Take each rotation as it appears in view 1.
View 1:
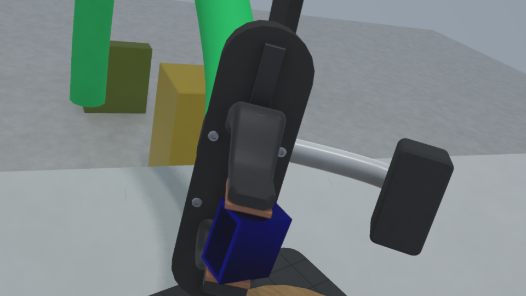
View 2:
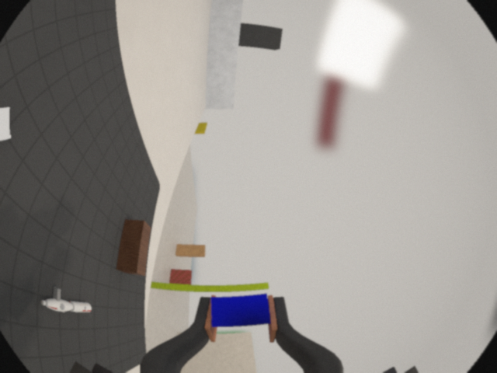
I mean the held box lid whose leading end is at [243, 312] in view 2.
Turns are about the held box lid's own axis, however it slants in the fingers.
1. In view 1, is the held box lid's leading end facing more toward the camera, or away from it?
Toward
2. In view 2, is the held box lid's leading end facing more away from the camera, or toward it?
Away
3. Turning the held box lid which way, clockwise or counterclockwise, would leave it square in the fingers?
Counterclockwise
